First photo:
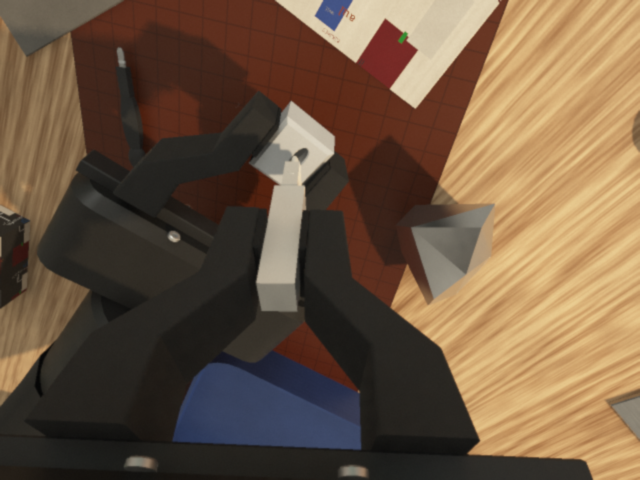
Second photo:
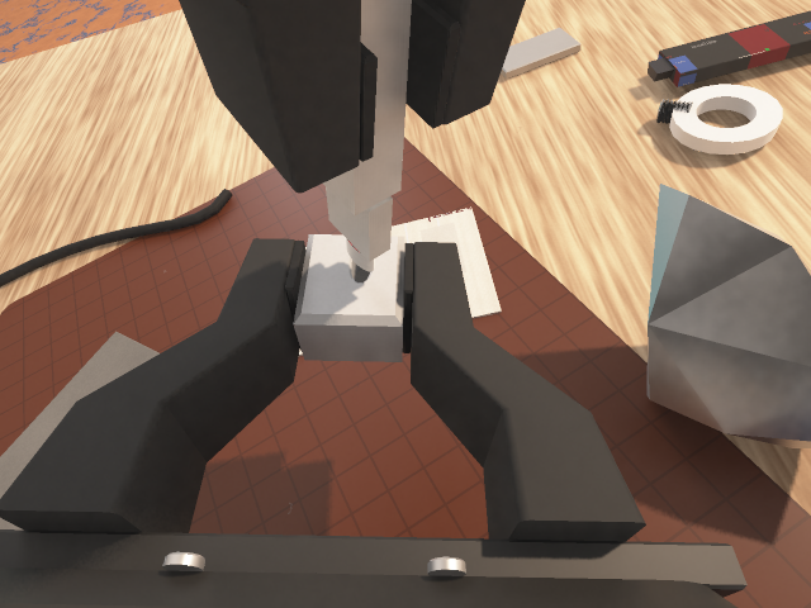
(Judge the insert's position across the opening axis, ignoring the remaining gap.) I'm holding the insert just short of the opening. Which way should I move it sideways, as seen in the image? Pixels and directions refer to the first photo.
Right.

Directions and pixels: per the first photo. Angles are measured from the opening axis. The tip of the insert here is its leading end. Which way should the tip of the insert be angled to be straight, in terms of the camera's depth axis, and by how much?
Away from the camera, 3°

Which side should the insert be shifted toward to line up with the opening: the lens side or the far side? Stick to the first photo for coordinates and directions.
the lens side

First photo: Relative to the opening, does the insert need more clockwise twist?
Yes.

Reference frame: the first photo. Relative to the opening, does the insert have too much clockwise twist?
No.

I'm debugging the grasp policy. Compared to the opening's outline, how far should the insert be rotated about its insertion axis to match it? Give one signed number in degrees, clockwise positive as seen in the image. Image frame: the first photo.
41°
